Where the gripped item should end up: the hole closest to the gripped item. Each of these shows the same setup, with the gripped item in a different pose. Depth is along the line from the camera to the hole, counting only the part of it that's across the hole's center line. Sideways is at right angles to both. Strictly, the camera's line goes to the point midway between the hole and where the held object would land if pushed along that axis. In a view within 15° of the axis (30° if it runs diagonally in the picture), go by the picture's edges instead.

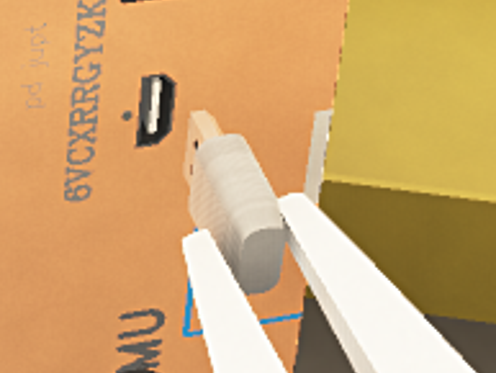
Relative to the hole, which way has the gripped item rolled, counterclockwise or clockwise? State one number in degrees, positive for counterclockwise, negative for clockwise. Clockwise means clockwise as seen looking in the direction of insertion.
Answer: 0
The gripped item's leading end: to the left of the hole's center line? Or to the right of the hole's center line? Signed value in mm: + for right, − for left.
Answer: 4
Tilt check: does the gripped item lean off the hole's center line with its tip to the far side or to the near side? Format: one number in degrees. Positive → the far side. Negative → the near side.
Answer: -2
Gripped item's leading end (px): (198, 140)
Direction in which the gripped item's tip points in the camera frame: [-0.24, -0.65, 0.72]

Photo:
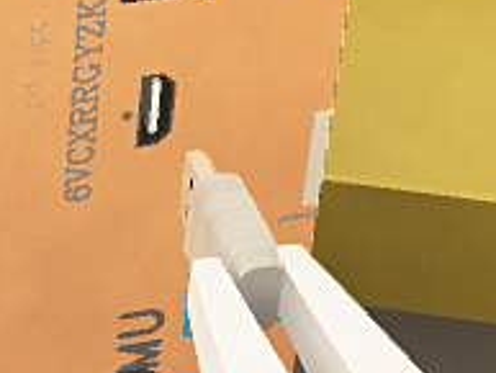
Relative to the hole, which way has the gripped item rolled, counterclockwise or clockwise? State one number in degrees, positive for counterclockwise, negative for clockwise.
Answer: 0
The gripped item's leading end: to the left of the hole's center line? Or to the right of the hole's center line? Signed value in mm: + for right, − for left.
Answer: 0
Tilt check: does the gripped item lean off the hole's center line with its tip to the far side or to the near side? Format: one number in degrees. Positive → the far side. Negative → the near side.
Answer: 0
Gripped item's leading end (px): (194, 180)
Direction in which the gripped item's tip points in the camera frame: [-0.24, -0.63, 0.74]

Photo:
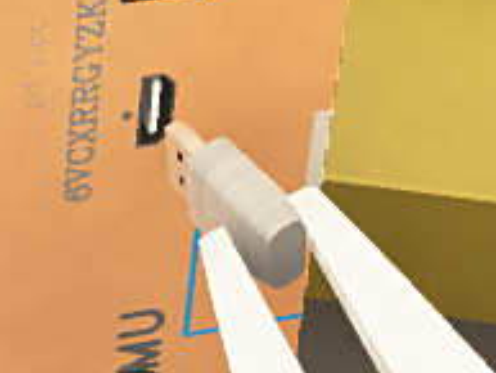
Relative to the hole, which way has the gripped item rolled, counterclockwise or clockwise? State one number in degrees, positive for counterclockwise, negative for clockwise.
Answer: 10
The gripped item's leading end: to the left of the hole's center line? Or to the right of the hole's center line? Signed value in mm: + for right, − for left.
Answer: 0
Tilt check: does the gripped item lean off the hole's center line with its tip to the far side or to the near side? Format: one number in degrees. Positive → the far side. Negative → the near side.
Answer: -9
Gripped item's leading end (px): (176, 148)
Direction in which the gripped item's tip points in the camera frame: [-0.51, -0.58, 0.63]

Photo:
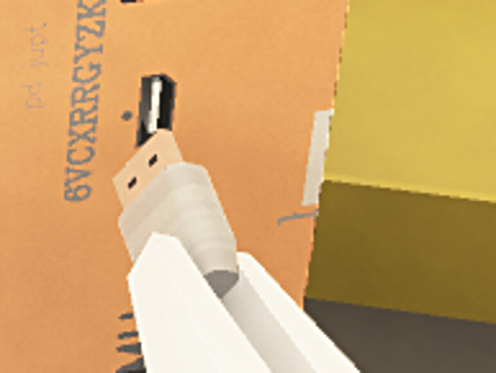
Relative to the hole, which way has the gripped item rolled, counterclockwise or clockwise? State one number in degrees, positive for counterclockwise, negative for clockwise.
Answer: -29
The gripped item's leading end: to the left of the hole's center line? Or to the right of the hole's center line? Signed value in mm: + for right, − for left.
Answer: -5
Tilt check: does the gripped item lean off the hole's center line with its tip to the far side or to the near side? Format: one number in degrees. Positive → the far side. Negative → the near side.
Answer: -11
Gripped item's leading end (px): (145, 155)
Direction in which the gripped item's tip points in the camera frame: [-0.24, -0.77, 0.59]

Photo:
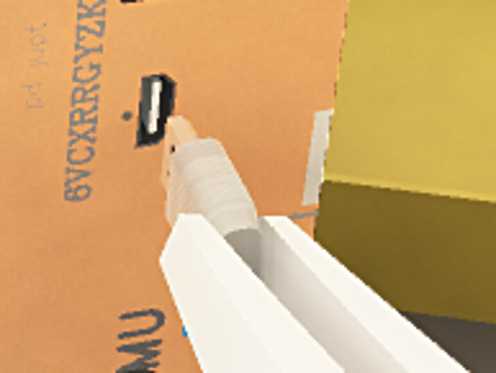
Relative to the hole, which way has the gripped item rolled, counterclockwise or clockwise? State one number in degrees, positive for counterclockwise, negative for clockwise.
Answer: 0
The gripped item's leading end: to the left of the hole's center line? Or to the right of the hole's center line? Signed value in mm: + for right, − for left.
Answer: 0
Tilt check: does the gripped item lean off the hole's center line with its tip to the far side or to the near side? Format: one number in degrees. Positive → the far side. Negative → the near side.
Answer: 0
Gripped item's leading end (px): (175, 146)
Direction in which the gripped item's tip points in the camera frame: [-0.23, -0.63, 0.74]

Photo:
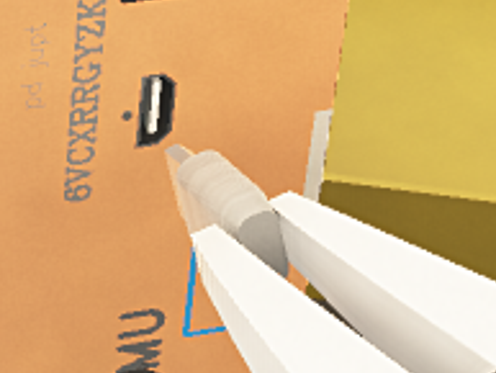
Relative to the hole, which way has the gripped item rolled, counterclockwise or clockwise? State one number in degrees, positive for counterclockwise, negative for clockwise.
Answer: 12
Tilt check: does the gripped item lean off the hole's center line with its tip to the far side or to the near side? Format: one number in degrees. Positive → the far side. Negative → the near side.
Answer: 11
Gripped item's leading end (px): (183, 177)
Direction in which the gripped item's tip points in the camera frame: [-0.32, -0.40, 0.86]

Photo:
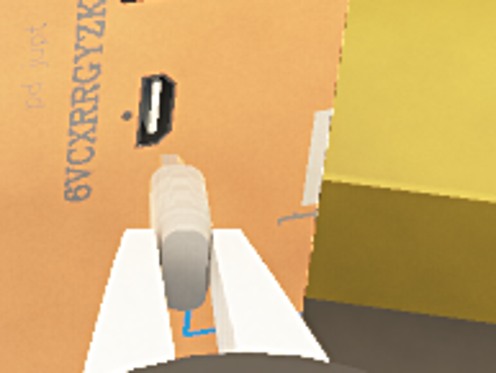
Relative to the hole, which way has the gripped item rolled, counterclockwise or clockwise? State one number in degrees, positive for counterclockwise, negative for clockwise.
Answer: 0
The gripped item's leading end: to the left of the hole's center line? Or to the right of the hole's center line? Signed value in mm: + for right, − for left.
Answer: -4
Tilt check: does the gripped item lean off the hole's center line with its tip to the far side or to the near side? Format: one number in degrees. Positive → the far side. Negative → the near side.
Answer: 21
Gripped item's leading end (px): (173, 190)
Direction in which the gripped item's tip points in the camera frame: [0.05, -0.43, 0.90]
